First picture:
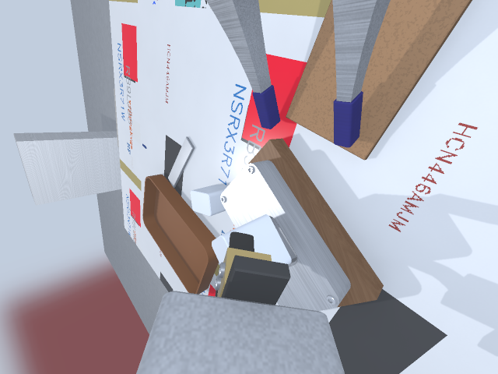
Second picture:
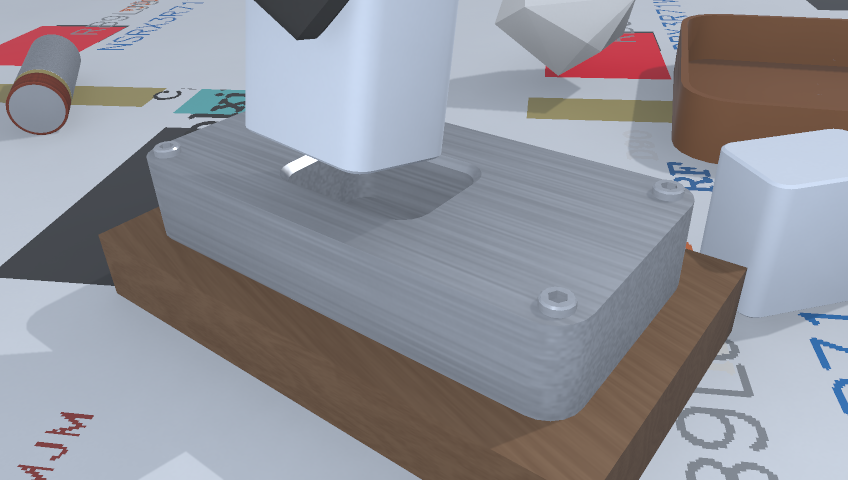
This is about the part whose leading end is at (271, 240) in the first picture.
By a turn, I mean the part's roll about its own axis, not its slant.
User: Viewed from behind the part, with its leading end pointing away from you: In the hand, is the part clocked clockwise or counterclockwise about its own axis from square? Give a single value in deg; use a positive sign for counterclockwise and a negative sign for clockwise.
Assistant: -32.4
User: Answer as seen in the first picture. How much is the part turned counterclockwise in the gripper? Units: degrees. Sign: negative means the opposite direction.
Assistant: -32.4
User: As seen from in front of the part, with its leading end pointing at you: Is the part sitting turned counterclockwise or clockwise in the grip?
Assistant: counterclockwise
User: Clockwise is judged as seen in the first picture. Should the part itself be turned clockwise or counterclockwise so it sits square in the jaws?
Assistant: counterclockwise
